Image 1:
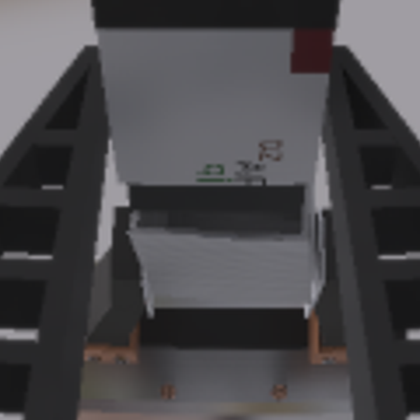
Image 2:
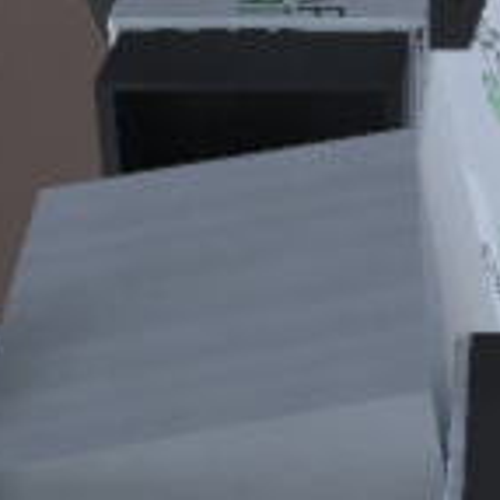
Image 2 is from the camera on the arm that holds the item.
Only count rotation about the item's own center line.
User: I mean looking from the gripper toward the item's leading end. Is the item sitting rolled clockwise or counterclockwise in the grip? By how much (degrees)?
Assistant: 6.6° counterclockwise
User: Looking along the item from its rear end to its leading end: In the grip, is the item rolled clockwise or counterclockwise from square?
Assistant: counterclockwise
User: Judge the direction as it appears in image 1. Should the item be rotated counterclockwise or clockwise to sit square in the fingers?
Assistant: counterclockwise
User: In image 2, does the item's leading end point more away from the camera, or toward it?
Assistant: away
